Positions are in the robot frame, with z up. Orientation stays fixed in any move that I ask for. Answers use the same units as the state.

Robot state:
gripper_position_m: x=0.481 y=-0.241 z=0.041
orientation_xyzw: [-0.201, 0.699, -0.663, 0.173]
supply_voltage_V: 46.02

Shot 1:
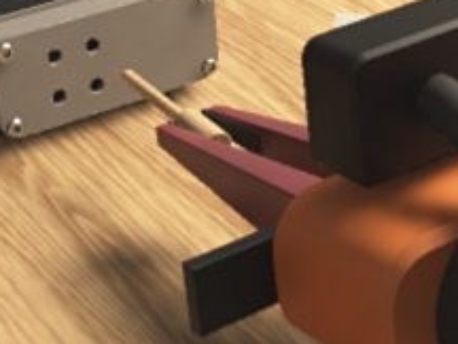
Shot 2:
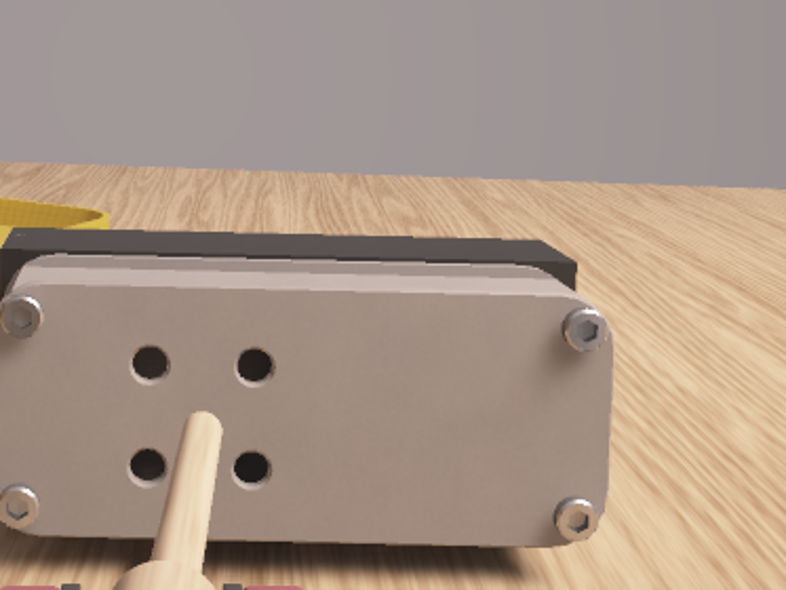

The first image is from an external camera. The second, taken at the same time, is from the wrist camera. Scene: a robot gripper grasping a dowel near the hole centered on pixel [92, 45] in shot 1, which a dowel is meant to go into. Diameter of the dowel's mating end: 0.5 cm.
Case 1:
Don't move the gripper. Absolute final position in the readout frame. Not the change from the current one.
x=0.481 y=-0.241 z=0.041
